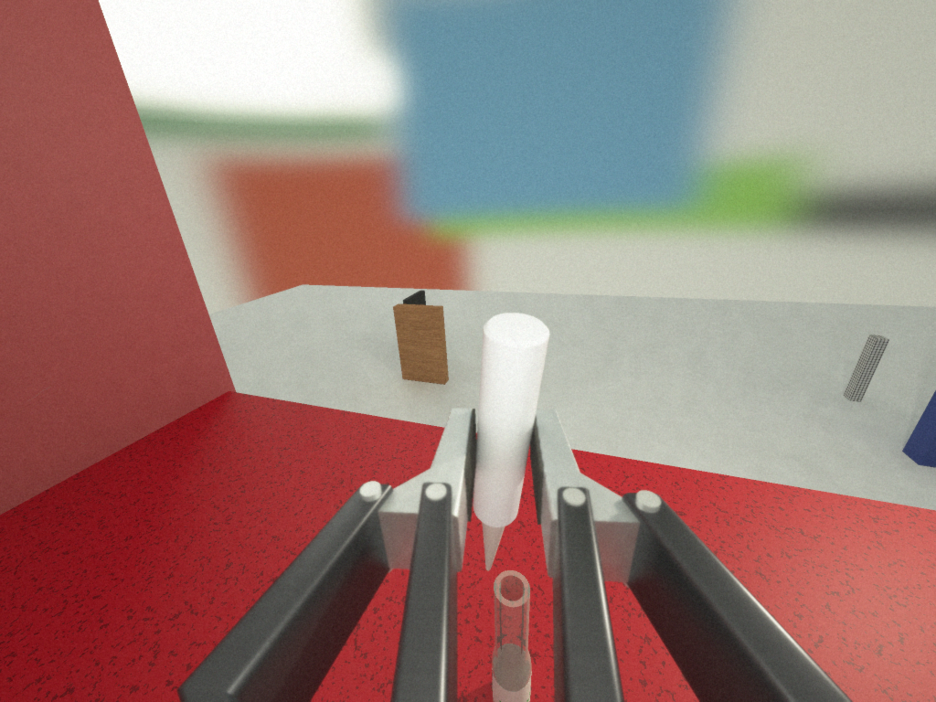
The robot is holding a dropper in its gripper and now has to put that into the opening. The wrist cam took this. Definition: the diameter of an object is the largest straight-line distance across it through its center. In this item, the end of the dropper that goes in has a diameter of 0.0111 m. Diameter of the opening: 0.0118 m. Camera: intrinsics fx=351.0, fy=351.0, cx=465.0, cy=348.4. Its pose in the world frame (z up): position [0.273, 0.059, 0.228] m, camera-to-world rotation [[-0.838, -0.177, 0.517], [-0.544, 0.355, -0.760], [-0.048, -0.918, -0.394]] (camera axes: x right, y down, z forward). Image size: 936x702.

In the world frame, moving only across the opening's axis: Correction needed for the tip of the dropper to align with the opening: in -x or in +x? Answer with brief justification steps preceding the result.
Move right ≈ 10.6 mm, along [-0.88, -0.48, 0.00]
Move away from the camera ≈ 1.0 mm, along [0.48, -0.88, 0.00]
x: 10.6 × -0.88 + 1.0 × 0.48 = -8.8 mm
Answer: -x
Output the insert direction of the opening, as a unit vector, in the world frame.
[0.00, 0.00, -1.00]
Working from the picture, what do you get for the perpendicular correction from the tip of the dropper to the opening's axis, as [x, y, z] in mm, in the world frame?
[-8.8, -6.0, 0.0]
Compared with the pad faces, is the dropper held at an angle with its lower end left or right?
left
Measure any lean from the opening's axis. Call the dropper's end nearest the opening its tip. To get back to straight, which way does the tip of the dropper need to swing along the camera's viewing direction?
Toward the camera
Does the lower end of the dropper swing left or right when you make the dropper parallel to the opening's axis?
right
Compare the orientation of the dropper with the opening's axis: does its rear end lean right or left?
right
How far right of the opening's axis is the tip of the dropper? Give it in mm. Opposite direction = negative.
-10.6
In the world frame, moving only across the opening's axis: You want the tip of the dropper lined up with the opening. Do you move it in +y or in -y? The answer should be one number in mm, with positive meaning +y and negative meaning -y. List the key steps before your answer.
Move right ≈ 10.6 mm, along [-0.88, -0.48, 0.00]
Move away from the camera ≈ 1.0 mm, along [0.48, -0.88, 0.00]
y: 10.6 × -0.48 + 1.0 × -0.88 = -6.0 mm
Answer: -6.0
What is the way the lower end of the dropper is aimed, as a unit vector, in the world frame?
[0.15, -0.10, -0.98]
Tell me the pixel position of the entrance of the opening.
(511, 587)
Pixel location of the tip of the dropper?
(488, 568)
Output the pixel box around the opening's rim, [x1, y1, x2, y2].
[499, 575, 524, 601]
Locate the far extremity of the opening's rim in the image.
(511, 575)
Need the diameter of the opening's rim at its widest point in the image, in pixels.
27
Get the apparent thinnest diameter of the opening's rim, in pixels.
24
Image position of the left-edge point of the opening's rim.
(499, 587)
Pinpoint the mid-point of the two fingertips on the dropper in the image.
(503, 432)
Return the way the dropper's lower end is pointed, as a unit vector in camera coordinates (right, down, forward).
[-0.02, 0.84, 0.54]
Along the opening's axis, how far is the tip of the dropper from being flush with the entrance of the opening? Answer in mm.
14.6 mm
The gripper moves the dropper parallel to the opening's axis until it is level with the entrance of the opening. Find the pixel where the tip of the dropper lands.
(489, 589)
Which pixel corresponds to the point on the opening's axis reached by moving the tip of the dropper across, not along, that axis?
(511, 566)
